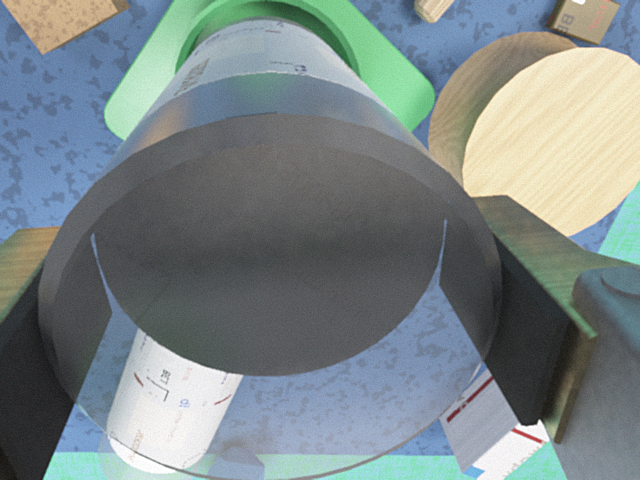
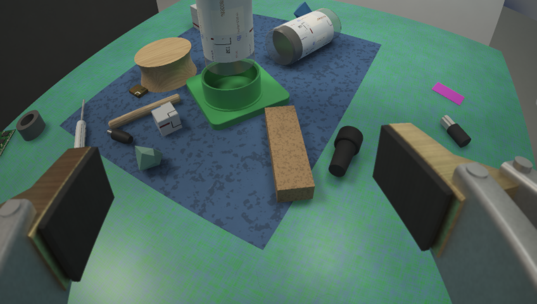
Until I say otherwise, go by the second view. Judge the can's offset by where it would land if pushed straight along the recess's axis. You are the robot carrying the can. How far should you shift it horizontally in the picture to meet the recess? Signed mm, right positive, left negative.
-1.3 mm
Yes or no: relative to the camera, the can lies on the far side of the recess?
No
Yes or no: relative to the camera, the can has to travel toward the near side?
No
